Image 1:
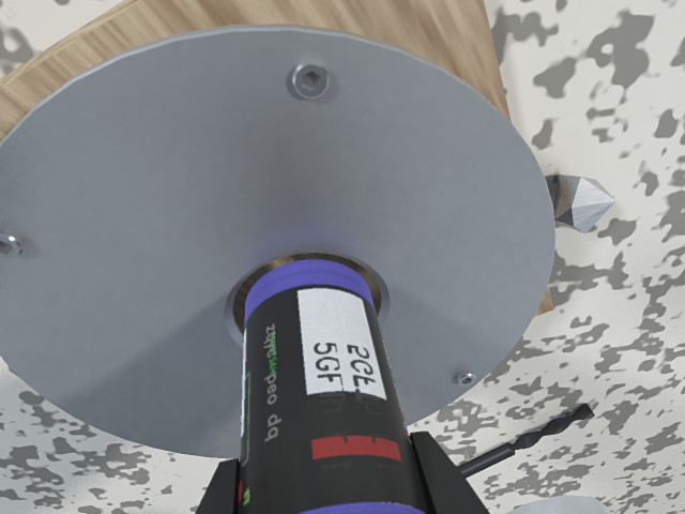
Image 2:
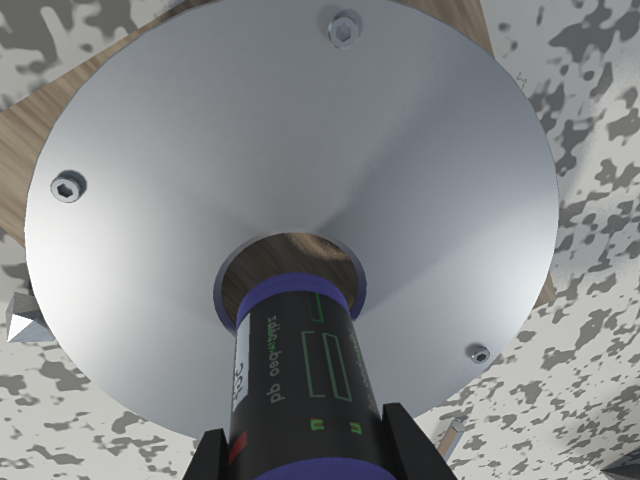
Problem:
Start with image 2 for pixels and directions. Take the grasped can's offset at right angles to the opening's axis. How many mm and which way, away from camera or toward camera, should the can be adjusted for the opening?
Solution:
5.5 mm toward the camera.
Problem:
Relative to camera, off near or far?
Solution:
Far
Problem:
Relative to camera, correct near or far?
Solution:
Near
